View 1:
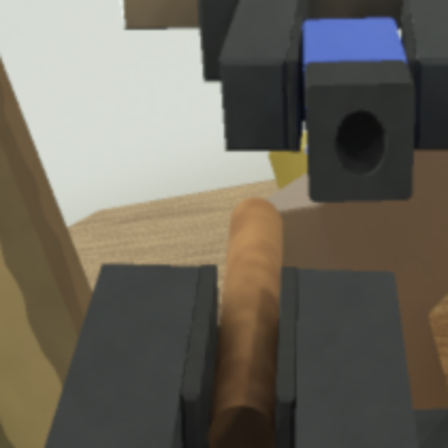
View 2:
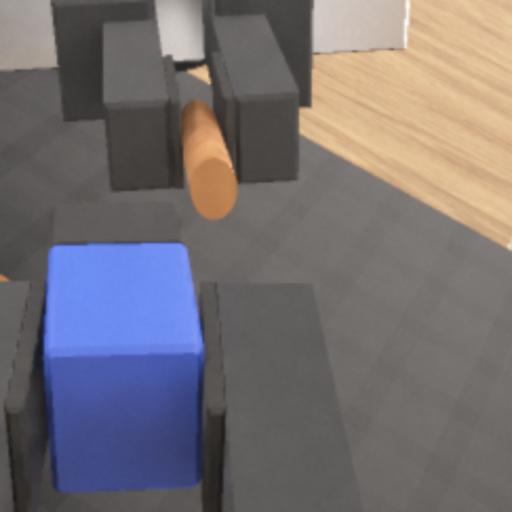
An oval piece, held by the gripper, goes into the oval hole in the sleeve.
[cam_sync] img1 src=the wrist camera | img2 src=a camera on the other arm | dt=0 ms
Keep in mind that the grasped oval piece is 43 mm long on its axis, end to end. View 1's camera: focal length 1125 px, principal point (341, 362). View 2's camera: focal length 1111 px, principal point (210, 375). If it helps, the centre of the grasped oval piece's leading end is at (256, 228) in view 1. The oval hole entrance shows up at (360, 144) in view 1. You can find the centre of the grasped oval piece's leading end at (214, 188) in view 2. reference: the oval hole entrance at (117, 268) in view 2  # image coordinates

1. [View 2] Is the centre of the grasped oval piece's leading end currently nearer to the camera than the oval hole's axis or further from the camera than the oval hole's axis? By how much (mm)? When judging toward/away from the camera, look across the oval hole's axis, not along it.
Further, 3.2 mm
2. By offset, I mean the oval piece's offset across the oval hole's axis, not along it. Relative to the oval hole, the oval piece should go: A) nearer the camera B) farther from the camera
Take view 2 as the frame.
A
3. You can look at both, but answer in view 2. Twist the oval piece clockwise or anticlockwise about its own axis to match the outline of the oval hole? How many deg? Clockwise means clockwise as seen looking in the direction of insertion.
Anticlockwise, 3 deg
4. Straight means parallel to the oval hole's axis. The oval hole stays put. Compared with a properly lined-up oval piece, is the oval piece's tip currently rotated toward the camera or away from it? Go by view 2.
The tip is rotated 8° toward the camera.
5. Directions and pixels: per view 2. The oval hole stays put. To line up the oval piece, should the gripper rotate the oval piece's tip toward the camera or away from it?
Rotate the tip 8° away from the camera.
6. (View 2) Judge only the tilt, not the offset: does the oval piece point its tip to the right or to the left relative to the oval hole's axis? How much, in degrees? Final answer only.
0 deg
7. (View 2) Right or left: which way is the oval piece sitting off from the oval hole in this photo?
right
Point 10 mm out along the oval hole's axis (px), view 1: (364, 168)
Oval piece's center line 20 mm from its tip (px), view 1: (250, 314)
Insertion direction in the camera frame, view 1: [-0.04, -0.54, 0.84]
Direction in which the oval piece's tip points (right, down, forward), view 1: [-0.02, -0.64, 0.76]
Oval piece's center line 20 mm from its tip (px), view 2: (205, 156)
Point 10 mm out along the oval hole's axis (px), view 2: (115, 236)
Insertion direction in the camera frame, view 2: [0.10, 0.55, -0.83]
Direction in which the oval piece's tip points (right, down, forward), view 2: [0.07, 0.44, -0.89]
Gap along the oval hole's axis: 28.6 mm
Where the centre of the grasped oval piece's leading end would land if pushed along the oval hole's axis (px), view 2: (233, 271)
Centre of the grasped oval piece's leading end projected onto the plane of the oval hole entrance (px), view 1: (259, 152)
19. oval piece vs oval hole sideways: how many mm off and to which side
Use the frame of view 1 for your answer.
16.6 mm, left
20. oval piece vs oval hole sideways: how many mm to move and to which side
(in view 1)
16.6 mm, right
